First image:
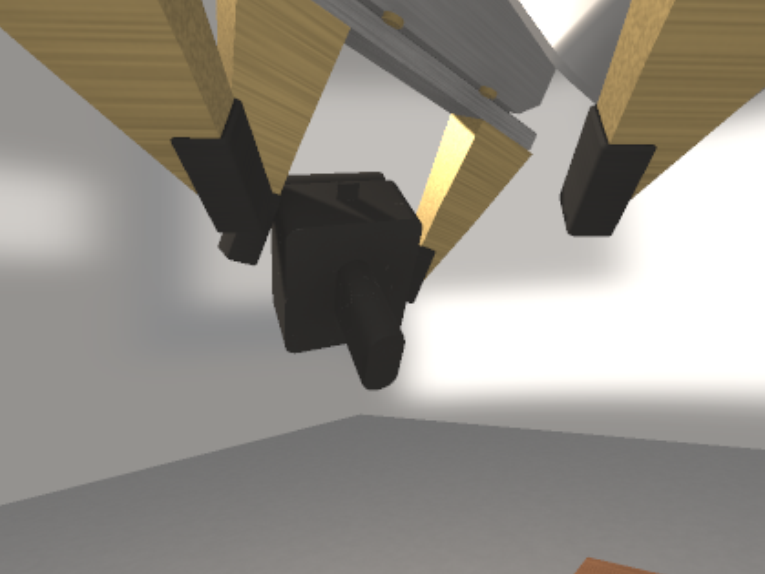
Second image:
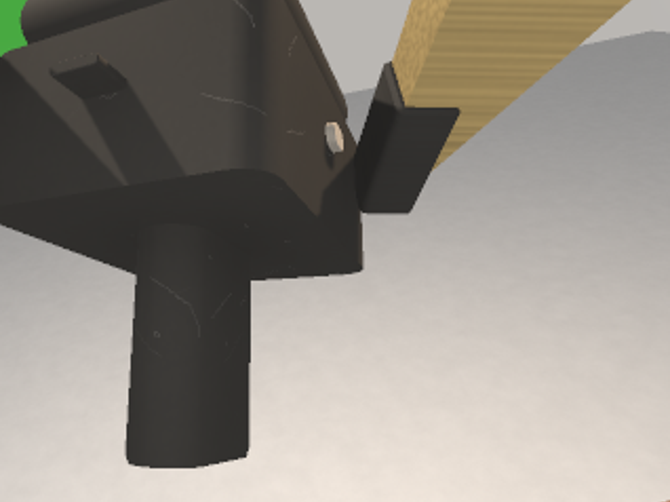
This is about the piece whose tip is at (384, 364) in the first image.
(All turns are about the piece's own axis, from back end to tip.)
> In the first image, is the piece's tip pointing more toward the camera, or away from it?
Toward
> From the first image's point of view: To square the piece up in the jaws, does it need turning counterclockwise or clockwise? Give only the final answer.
Clockwise
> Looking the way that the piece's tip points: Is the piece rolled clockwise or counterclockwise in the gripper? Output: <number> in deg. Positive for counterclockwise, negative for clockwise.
-27
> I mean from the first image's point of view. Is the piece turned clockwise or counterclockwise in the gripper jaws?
Counterclockwise
